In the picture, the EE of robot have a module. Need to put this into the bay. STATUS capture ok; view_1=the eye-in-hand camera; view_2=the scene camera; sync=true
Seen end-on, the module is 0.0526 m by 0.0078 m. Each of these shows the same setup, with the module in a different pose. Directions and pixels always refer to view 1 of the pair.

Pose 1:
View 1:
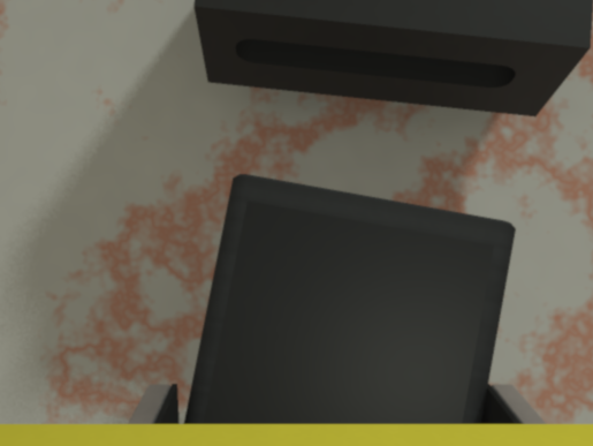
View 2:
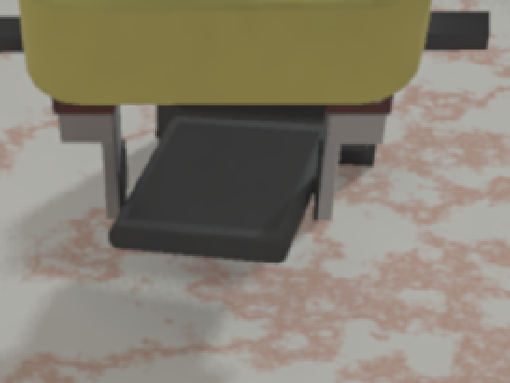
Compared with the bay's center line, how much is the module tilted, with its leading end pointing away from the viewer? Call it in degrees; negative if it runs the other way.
-2

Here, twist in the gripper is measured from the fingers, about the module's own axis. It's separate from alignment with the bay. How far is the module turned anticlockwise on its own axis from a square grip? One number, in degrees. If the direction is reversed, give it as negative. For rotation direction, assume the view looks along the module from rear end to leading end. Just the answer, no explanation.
+2

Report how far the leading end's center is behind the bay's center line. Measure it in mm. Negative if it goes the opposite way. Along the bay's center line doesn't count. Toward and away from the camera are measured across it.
-3
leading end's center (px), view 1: [373, 202]
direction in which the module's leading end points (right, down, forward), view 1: [0.19, -0.98, 0.05]

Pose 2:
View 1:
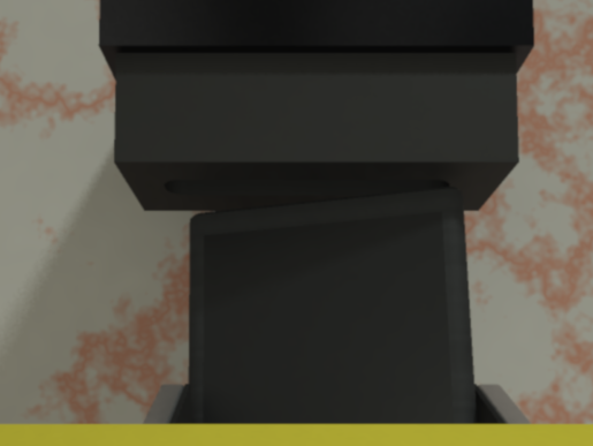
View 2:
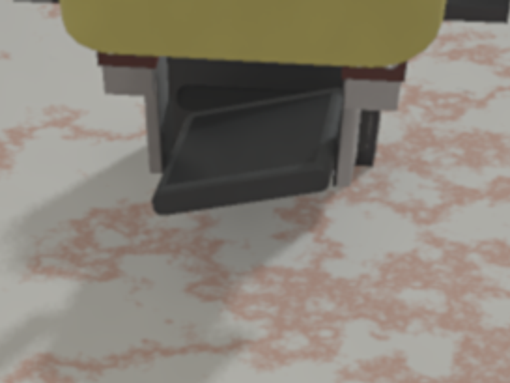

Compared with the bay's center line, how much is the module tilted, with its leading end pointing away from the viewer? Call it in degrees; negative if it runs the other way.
+5

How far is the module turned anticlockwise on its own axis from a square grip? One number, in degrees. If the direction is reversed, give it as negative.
+13

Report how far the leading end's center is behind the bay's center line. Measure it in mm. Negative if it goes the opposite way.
+2
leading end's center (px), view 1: [322, 206]
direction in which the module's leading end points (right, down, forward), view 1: [-0.02, -0.98, 0.18]

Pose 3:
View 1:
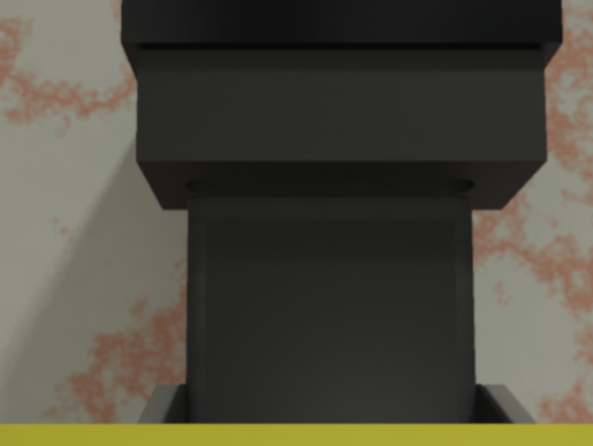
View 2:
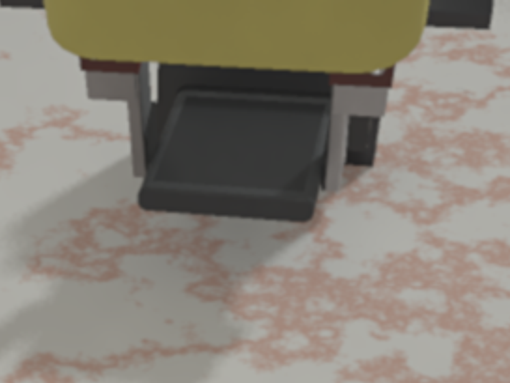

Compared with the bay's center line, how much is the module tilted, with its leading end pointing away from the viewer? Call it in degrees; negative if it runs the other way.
0

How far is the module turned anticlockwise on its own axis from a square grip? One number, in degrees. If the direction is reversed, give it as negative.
0

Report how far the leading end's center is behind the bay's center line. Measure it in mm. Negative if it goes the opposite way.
0
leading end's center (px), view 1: [329, 200]
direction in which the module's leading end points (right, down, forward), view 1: [0.00, -1.00, 0.09]
